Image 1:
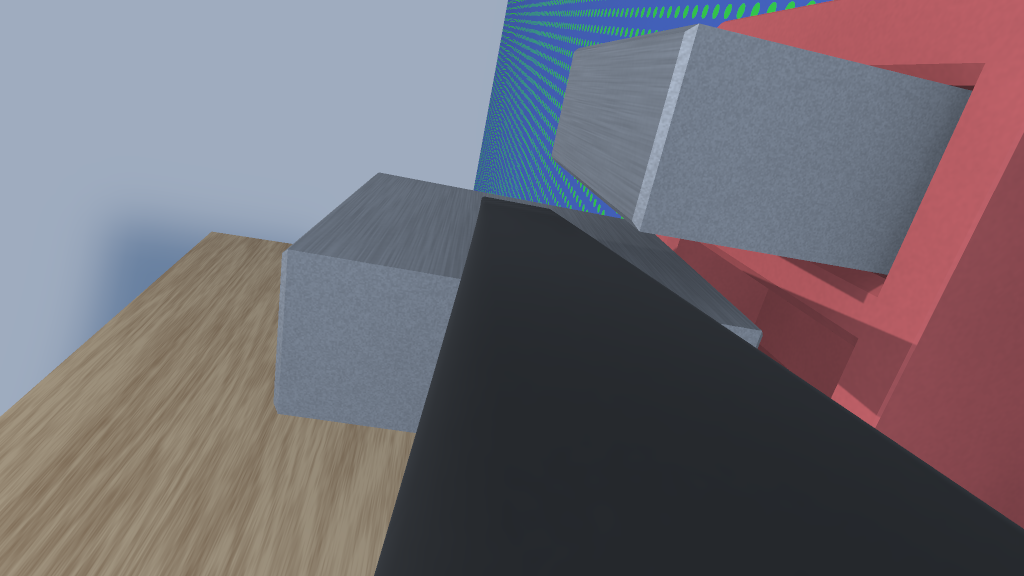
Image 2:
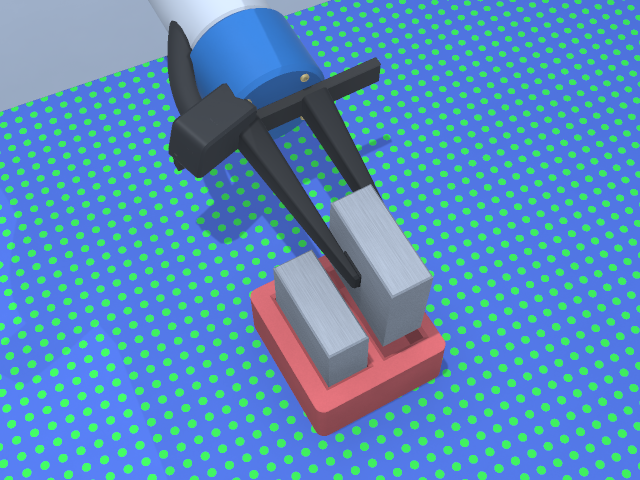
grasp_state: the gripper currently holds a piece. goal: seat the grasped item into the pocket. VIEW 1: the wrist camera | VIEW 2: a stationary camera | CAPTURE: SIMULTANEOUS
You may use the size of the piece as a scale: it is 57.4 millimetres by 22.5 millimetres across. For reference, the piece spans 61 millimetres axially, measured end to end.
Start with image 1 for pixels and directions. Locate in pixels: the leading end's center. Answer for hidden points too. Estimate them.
(671, 319)
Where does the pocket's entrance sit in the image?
(714, 329)
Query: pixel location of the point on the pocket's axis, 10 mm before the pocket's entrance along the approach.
(665, 322)
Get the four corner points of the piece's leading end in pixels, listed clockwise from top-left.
(645, 228), (762, 335), (711, 464), (621, 311)
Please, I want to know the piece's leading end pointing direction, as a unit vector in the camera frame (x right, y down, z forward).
[0.98, 0.17, 0.11]
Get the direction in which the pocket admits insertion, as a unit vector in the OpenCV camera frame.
[0.98, 0.15, 0.17]
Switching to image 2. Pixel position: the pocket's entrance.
(375, 302)
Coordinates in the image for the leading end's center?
(373, 292)
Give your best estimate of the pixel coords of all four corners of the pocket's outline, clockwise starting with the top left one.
(329, 270), (366, 251), (423, 336), (384, 356)
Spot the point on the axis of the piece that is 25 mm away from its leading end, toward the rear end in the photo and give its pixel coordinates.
(376, 271)
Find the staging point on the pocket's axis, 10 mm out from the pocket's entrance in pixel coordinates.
(376, 293)
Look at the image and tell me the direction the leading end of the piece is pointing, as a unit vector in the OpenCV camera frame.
[-0.02, 0.46, 0.89]
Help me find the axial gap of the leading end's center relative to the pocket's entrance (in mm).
9.7 mm
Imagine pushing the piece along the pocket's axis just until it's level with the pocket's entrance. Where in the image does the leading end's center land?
(372, 301)
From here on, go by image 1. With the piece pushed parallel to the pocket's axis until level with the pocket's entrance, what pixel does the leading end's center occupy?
(719, 327)
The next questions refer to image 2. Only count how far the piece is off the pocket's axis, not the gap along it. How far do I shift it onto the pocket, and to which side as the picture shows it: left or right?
1.6 mm to the right
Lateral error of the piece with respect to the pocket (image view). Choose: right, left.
Left
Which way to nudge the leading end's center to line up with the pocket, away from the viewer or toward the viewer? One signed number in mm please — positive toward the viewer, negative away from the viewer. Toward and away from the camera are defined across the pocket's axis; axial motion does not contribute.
0.4
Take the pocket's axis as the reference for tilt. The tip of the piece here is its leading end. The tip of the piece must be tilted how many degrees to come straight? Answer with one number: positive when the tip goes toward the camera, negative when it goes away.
+3°
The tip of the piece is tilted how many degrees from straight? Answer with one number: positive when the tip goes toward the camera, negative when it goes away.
-3°
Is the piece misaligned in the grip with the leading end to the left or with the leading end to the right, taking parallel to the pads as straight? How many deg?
0 degrees
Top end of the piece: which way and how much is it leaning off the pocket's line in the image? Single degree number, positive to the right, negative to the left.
2°
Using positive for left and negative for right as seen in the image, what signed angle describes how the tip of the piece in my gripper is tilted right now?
2°
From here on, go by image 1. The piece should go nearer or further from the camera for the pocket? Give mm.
Further, 1.5 mm.
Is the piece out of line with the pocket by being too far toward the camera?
Yes
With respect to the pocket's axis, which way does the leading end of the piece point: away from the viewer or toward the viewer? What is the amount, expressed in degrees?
toward, 3 degrees
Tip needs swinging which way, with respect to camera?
Away from the camera.
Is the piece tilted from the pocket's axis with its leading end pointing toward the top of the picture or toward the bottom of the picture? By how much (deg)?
down, 1 degree
